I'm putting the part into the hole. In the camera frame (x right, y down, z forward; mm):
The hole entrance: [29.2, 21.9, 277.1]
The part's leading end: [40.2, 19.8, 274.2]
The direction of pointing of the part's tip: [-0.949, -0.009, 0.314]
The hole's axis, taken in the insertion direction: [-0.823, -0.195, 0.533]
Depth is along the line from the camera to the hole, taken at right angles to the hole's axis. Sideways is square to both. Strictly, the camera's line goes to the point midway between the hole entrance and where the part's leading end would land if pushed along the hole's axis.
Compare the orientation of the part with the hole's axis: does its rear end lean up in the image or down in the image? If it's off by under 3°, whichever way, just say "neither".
up
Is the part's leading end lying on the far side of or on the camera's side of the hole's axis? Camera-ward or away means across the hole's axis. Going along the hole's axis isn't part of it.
far side
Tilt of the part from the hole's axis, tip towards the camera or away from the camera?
towards
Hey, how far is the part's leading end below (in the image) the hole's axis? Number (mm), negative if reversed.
-4.7
